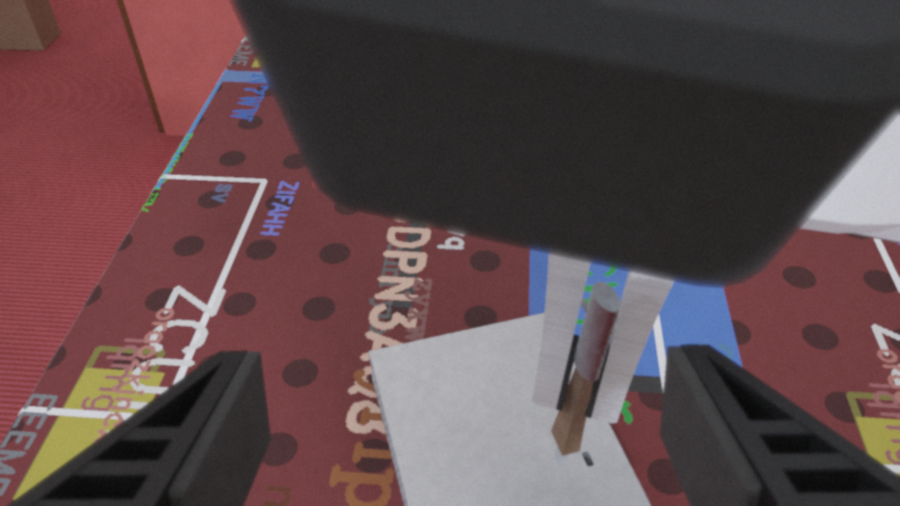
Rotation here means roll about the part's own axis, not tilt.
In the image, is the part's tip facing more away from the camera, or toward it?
Away
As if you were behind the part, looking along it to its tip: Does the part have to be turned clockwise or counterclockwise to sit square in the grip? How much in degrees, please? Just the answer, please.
32° clockwise
